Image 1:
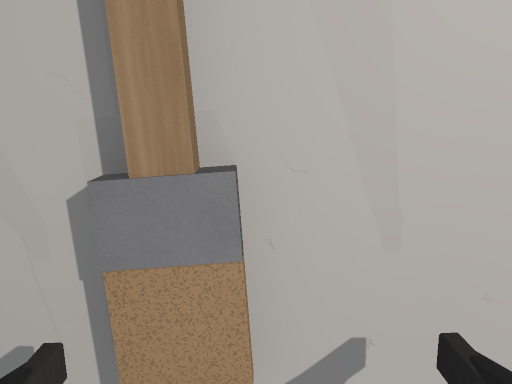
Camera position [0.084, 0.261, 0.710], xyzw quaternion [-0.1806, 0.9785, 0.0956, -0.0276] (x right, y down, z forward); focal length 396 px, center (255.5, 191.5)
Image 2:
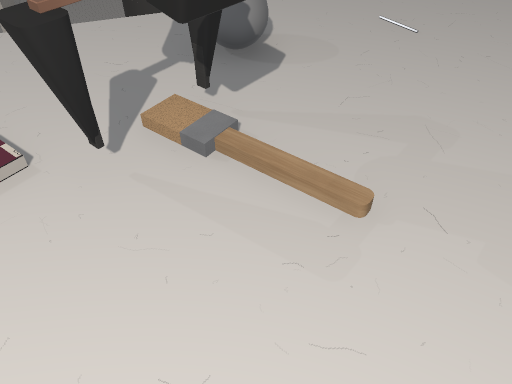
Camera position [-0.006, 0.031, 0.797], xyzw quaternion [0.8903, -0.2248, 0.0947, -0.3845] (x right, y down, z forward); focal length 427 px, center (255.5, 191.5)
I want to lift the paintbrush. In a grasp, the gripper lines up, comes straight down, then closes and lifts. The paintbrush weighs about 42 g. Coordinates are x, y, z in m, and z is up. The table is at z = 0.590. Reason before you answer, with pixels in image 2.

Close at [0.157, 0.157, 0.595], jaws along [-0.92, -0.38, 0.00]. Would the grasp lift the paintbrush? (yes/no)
Open fingertips: [348, 269] and [421, 178]
Their height above the table: 0.005 m
Way in: clear.
Between the pads: nothing. They close 0.010 m to the side of it.
Answer: no
